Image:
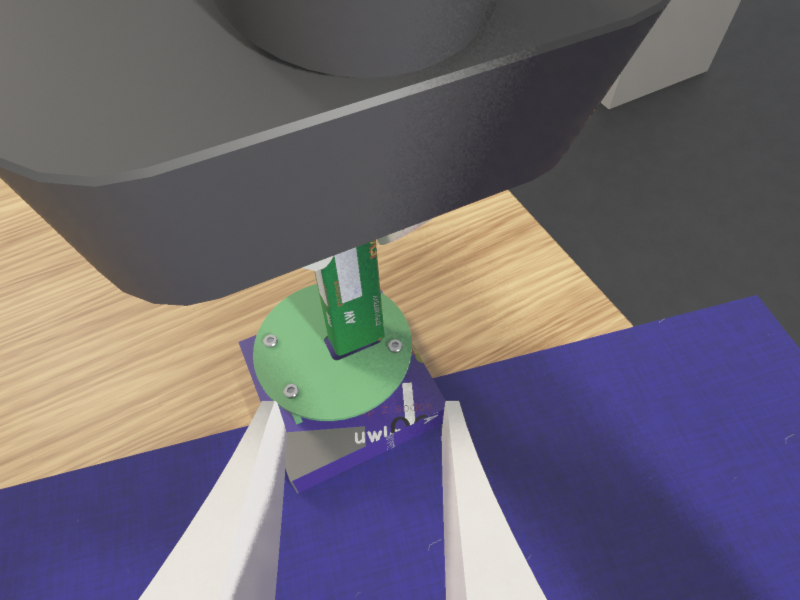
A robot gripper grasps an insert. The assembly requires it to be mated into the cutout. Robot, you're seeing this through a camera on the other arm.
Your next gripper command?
Swing the insert's back end 7° closer to the camera, pivoting on its leading end. Shift the insert 2 mm left. Then slide it straight in.
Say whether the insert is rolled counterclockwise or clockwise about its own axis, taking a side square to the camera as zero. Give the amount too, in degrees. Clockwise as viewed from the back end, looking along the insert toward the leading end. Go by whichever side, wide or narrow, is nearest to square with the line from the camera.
Counterclockwise, 16°
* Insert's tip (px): [356, 336]
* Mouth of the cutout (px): [352, 339]
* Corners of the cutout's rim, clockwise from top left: [322, 337], [370, 317], [383, 341], [334, 362]
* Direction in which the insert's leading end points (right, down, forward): [0.04, 0.67, 0.74]
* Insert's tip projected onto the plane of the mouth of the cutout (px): [356, 339]
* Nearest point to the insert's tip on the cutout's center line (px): [352, 336]
